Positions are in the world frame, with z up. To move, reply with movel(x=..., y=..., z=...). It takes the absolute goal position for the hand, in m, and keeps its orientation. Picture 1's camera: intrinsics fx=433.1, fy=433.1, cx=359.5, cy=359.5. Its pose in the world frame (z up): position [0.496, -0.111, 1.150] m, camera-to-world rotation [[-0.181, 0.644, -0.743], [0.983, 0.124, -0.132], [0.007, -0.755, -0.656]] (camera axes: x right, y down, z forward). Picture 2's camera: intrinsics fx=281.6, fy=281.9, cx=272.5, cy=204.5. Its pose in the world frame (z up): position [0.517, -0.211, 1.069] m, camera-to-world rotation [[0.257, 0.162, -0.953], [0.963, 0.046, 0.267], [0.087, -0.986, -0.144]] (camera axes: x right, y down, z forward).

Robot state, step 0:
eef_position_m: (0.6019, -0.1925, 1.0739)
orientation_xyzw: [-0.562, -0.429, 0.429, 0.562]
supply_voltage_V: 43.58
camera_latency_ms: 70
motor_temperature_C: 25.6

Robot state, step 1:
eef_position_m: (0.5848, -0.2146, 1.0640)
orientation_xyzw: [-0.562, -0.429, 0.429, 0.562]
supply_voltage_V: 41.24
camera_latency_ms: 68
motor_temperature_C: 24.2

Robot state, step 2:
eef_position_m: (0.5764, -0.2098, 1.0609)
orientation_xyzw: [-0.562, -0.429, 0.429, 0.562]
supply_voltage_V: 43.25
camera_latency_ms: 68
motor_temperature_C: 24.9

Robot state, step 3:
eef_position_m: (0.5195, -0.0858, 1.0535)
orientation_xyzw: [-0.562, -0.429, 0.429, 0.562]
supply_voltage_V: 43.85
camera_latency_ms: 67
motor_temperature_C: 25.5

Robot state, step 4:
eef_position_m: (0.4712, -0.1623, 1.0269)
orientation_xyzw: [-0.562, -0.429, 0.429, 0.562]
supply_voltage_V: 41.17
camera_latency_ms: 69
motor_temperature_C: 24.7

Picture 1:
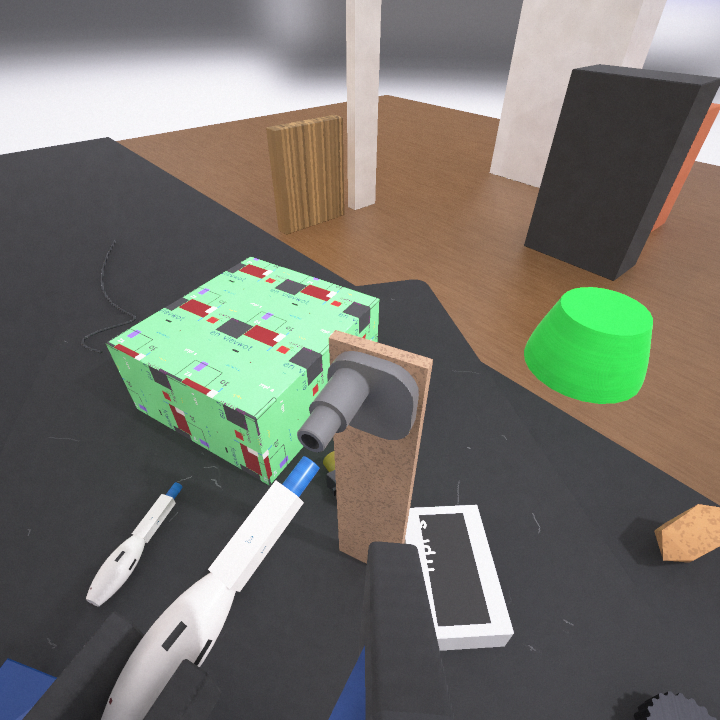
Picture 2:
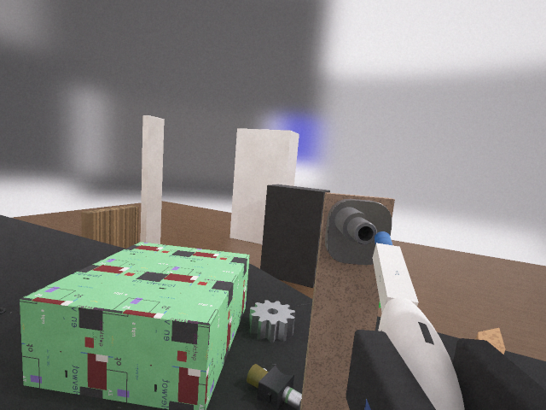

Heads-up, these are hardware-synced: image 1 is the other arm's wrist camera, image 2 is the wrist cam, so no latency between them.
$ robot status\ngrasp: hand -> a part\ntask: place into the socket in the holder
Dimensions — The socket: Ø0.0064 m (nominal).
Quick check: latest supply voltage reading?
41.17 V
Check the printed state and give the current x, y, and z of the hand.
(0.4712, -0.1623, 1.0269)
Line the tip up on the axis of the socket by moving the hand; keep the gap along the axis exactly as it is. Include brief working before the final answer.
Now at (0.4712, -0.1623, 1.0269)
Move by (-0.0012, -0.0043, -0.0004)
x: 0.4712 - 0.0012 = 0.4700
y: -0.1623 - 0.0043 = -0.1666
z: 1.0269 - 0.0004 = 1.0265
Answer: movel(x=0.4700, y=-0.1666, z=1.0265)
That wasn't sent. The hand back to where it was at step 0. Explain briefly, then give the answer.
Now at (0.4712, -0.1623, 1.0269)
Move by (0.1307, -0.0302, 0.0470)
x: 0.4712 + 0.1307 = 0.6019
y: -0.1623 - 0.0302 = -0.1925
z: 1.0269 + 0.0470 = 1.0739
Answer: movel(x=0.6019, y=-0.1925, z=1.0739)
